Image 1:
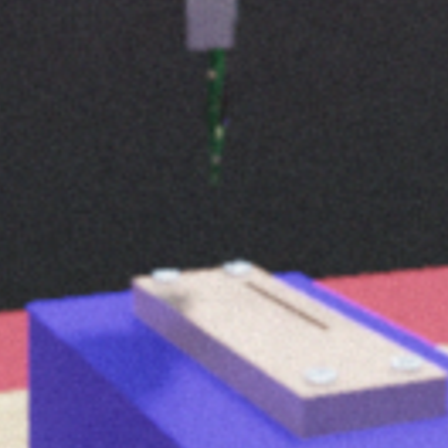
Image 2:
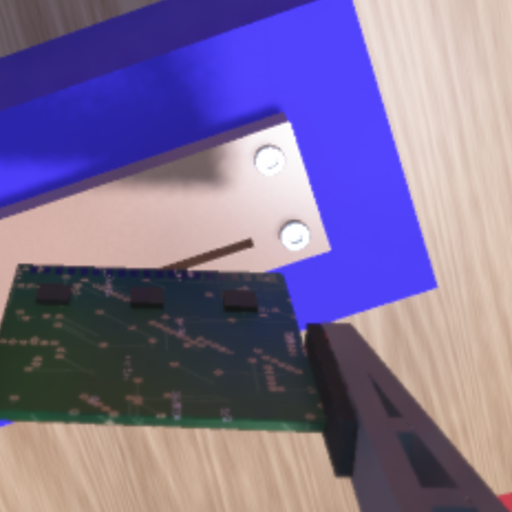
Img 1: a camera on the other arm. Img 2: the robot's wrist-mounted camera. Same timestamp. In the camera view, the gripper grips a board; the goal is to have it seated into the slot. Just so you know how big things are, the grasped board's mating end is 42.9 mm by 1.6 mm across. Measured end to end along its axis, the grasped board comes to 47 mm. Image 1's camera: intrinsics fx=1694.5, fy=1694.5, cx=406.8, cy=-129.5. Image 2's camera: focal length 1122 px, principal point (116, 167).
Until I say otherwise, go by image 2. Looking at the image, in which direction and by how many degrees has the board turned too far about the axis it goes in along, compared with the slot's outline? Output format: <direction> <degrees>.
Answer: clockwise 21
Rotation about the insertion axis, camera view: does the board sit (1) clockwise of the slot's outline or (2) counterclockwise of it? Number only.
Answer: 1
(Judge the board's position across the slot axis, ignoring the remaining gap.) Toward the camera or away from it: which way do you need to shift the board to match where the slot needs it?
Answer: Away
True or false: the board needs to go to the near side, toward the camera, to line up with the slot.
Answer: False
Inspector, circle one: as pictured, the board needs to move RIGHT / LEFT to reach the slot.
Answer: Left
